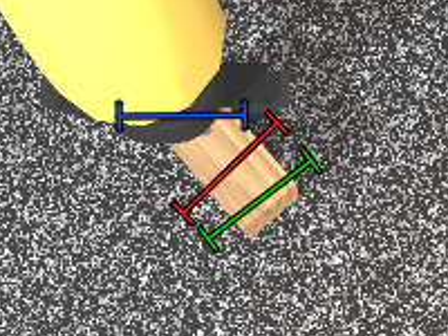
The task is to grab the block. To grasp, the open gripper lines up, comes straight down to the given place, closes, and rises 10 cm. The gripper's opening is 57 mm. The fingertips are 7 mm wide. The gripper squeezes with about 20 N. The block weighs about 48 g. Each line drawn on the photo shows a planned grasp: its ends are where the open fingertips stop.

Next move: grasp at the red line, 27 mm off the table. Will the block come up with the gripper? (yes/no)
yes
